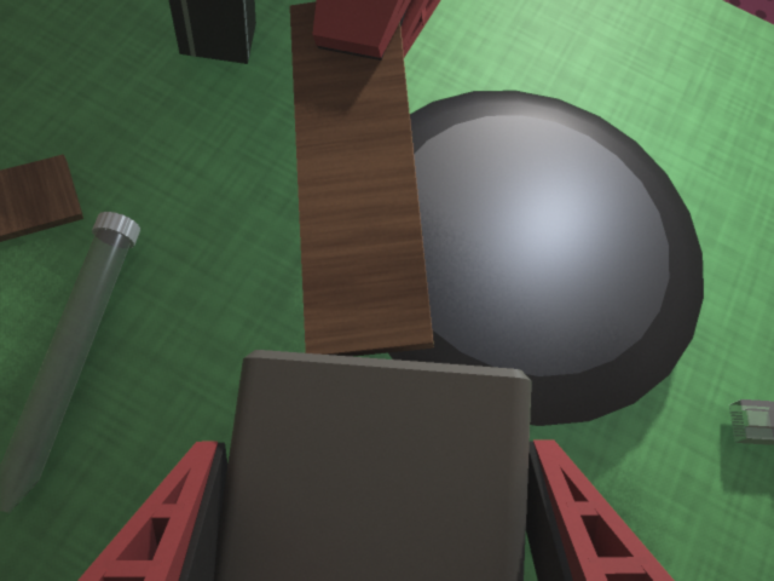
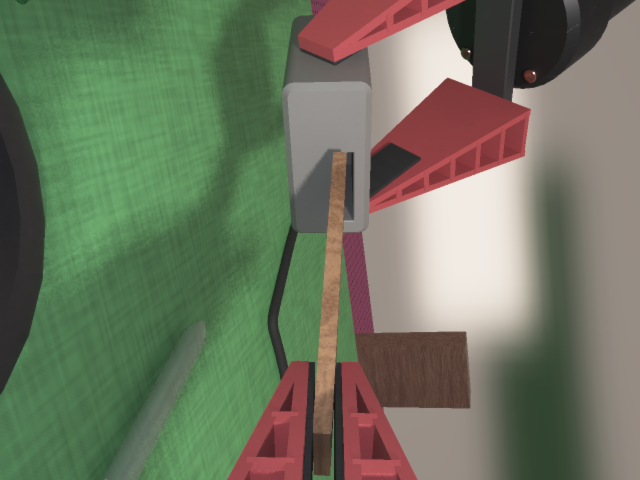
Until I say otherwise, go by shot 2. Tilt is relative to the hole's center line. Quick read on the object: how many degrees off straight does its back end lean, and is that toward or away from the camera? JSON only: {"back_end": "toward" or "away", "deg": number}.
{"back_end": "away", "deg": 10}
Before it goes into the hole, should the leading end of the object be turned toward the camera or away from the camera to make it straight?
away
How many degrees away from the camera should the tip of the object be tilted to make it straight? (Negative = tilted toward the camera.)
10°
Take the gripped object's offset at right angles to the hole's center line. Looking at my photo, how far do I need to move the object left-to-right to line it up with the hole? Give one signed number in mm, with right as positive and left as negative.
+1.8 mm
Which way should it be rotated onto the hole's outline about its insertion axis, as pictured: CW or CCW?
CCW
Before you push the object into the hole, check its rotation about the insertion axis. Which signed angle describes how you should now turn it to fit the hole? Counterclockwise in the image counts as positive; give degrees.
+2°
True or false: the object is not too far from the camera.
True
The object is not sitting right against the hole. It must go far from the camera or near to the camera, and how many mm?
Far from the camera, by 3.7 mm.
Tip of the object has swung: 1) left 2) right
2
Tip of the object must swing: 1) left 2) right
1
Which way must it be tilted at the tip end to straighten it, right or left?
left
